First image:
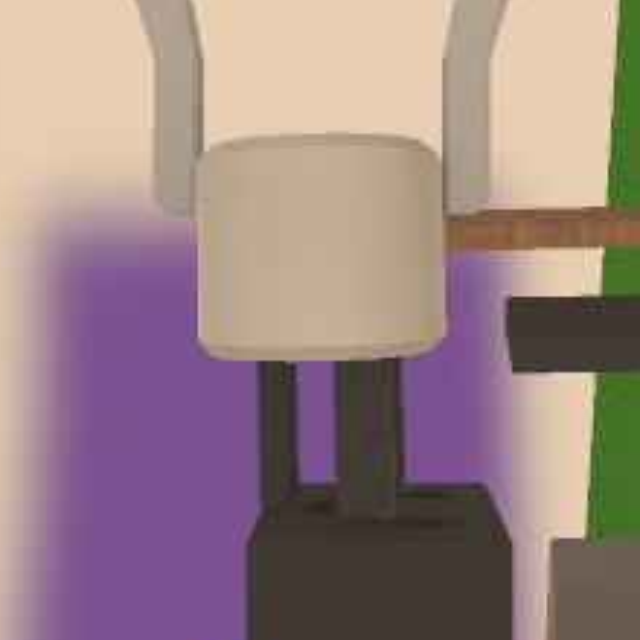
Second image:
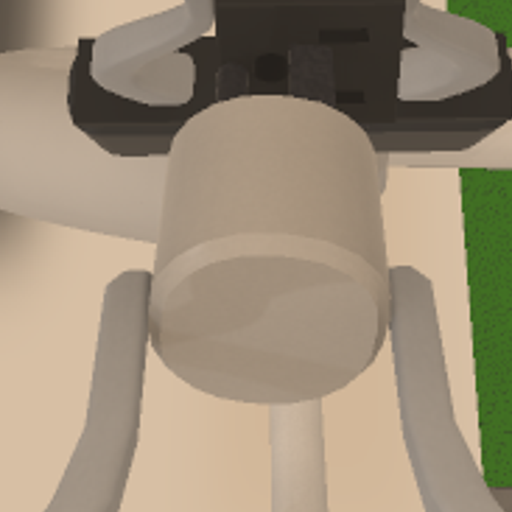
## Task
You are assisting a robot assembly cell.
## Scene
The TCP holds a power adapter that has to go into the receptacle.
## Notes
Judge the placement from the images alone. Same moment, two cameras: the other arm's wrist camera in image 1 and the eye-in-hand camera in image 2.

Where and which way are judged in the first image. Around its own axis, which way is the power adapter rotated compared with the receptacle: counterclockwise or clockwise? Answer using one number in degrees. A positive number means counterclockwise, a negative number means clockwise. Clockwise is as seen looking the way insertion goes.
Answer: -7

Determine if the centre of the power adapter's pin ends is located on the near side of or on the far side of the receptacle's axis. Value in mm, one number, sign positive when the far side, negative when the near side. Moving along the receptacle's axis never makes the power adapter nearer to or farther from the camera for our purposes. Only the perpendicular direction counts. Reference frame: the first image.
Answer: -1

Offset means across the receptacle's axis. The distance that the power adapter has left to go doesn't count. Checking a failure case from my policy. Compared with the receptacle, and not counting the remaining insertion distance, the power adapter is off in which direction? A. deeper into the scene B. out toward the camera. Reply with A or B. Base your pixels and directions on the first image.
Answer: B
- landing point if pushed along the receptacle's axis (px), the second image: [271, 73]
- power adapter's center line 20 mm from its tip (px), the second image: [270, 181]
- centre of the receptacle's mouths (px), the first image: [379, 507]

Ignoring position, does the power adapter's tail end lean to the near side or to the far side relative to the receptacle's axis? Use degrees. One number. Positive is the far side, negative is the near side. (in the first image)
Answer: 1
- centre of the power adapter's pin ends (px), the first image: [329, 507]

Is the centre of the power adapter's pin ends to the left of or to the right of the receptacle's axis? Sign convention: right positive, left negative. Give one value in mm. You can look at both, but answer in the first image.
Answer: -6
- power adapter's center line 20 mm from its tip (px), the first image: [325, 333]
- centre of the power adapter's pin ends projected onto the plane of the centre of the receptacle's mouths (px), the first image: [329, 510]
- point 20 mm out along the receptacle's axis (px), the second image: [316, 175]
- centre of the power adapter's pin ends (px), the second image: [271, 75]
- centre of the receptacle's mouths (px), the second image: [309, 67]
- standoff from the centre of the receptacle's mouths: 0 mm

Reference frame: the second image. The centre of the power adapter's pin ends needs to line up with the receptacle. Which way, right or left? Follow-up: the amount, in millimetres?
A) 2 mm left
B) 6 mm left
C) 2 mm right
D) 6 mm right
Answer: D

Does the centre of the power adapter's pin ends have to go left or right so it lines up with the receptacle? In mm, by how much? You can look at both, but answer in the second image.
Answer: 6 mm right

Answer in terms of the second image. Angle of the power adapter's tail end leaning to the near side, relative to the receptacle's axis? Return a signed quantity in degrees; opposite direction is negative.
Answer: 1
